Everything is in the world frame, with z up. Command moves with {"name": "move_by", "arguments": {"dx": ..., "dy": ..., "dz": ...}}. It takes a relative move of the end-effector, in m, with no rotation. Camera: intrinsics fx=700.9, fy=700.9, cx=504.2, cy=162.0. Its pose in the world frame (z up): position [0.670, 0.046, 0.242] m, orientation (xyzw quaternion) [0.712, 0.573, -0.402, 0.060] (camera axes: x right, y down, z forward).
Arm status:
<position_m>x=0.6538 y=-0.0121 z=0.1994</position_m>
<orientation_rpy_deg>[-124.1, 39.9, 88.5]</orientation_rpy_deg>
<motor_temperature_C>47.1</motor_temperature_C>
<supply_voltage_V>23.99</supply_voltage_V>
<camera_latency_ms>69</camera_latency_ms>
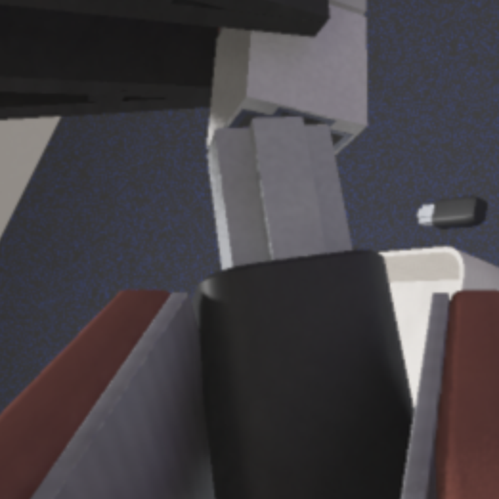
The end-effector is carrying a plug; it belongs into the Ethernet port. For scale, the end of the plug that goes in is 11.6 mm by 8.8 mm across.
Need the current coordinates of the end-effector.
x=0.6538 y=-0.0121 z=0.1994
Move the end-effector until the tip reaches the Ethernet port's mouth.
{"name": "move_by", "arguments": {"dx": -0.0049, "dy": -0.0053, "dz": -0.0053}}
